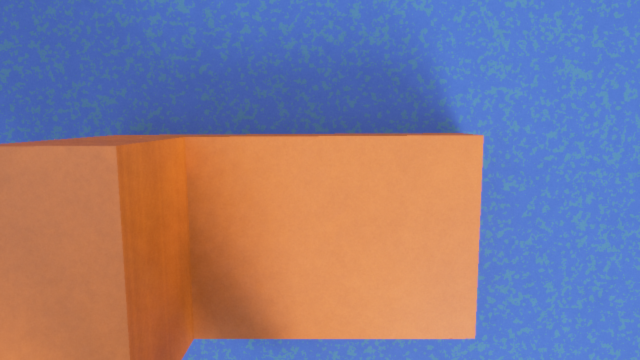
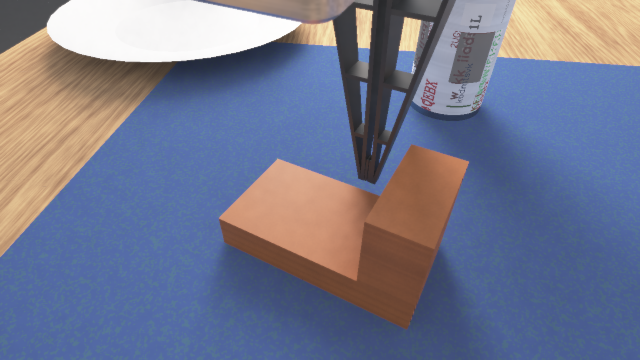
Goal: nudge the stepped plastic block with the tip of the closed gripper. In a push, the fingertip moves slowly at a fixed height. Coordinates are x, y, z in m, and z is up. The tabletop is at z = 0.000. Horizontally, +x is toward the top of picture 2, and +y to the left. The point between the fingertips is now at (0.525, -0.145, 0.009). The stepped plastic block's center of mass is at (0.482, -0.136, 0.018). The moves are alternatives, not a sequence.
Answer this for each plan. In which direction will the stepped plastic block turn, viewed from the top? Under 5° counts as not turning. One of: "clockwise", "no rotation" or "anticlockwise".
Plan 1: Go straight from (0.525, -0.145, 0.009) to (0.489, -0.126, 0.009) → anticlockwise
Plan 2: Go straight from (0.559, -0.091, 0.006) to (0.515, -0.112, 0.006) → anticlockwise
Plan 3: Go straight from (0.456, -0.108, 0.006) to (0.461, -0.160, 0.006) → anticlockwise
